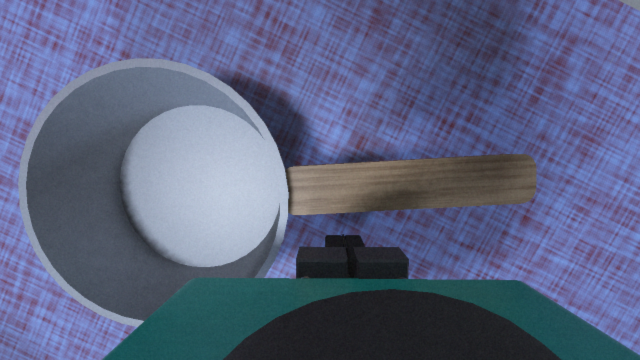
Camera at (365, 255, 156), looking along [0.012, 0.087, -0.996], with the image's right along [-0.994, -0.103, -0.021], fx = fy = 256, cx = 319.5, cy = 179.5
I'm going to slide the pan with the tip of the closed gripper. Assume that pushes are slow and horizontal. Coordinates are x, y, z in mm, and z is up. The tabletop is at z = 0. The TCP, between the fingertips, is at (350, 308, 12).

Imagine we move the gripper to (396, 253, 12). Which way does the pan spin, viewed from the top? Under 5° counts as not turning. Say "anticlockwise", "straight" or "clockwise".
anticlockwise
